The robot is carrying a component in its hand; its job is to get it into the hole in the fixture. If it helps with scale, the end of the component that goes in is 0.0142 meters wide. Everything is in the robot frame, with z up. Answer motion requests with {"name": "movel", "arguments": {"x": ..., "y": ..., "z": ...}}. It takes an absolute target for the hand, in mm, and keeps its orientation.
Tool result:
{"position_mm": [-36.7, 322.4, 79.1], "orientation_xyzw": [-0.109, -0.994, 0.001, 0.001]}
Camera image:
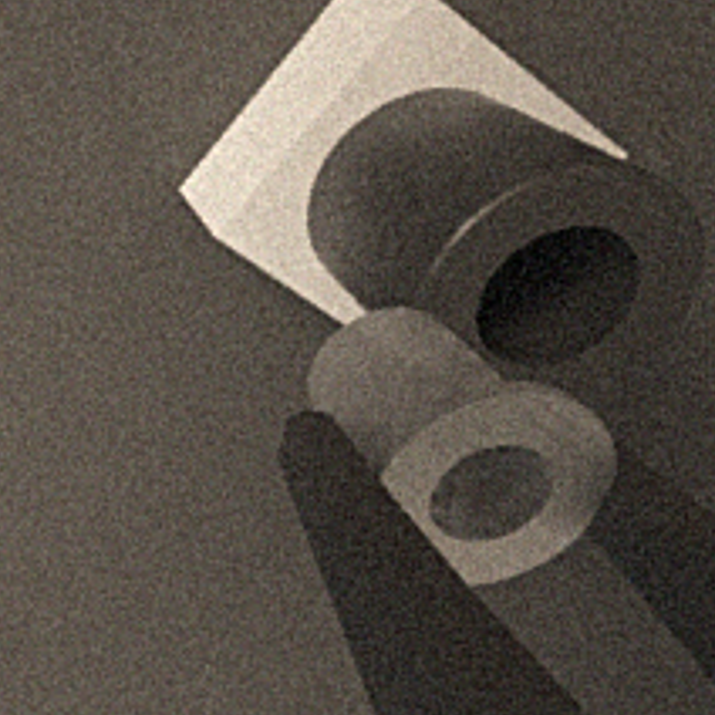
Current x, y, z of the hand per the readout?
[-36.7, 322.4, 79.1]
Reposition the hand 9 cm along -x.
{"name": "movel", "arguments": {"x": -126.7, "y": 322.4, "z": 79.1}}
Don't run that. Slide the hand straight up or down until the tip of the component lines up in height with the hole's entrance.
{"name": "movel", "arguments": {"x": -36.7, "y": 322.4, "z": 69.0}}
